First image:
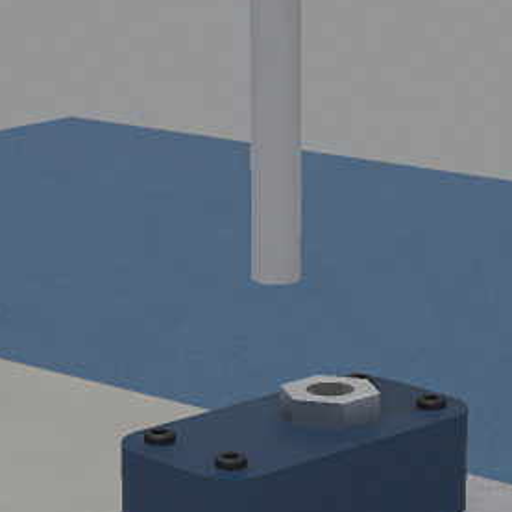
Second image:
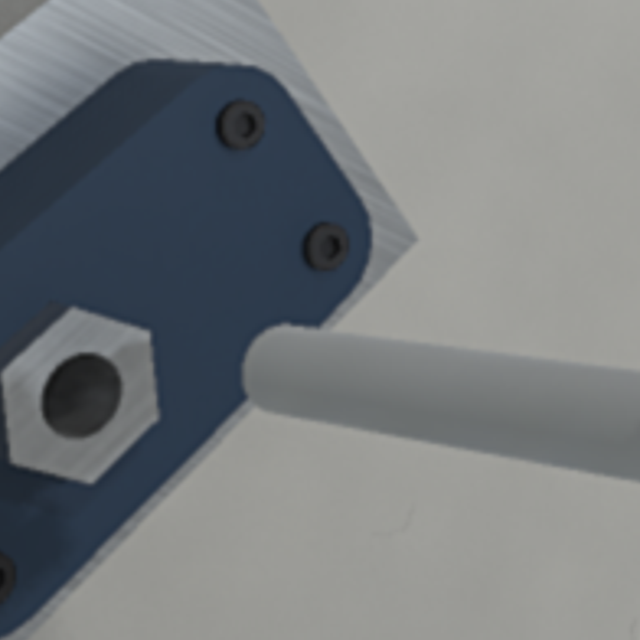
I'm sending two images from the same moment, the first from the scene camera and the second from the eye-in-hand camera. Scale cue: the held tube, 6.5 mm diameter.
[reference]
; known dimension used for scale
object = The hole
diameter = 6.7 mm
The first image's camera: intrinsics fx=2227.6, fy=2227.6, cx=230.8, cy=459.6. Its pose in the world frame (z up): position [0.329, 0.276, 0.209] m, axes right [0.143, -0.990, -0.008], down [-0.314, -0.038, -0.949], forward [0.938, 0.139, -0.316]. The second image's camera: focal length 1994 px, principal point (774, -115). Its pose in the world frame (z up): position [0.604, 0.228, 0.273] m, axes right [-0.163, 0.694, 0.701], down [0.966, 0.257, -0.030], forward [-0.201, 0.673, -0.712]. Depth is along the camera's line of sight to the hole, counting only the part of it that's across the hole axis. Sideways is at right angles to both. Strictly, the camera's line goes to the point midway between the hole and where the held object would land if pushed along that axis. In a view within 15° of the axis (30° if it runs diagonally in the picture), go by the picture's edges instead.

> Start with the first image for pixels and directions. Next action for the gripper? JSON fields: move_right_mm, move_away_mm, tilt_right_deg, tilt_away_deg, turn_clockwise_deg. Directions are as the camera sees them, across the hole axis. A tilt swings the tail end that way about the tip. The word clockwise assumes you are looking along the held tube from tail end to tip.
{"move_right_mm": 7.3, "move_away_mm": 4.2, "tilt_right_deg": 0, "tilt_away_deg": 3, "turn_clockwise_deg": 0}
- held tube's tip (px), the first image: (276, 277)
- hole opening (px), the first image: (330, 389)
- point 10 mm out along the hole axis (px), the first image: (330, 318)
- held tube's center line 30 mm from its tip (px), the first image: (275, 51)
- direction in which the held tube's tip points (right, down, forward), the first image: [0.01, 0.93, 0.37]
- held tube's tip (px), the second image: (281, 369)
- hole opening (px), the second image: (82, 395)
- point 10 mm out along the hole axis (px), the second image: (142, 416)
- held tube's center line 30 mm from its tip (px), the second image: (527, 408)
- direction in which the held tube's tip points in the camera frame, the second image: [-0.71, 0.09, 0.70]
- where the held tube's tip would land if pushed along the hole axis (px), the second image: (173, 340)
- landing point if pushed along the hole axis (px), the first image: (276, 398)
